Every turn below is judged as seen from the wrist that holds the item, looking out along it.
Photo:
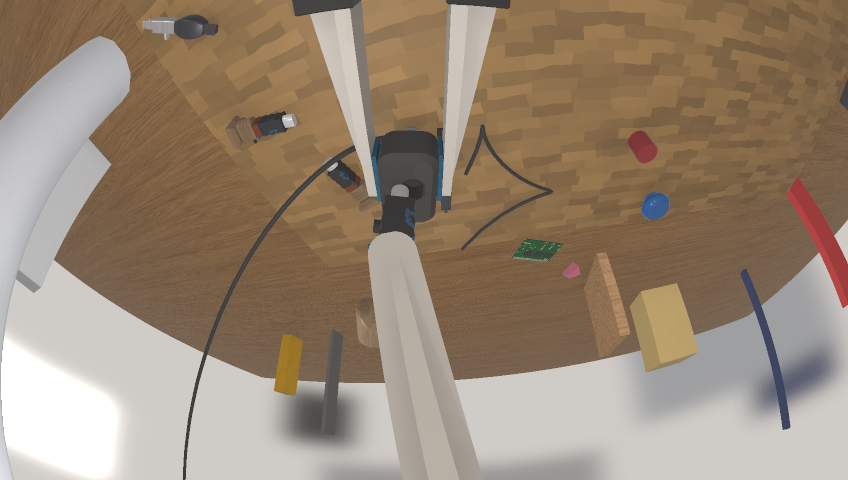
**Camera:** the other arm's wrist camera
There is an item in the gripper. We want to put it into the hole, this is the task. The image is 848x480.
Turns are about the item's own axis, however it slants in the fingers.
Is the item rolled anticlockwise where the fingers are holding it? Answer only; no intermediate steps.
No
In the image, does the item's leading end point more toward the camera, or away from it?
Away
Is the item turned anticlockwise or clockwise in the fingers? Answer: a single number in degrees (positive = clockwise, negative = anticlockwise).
+8
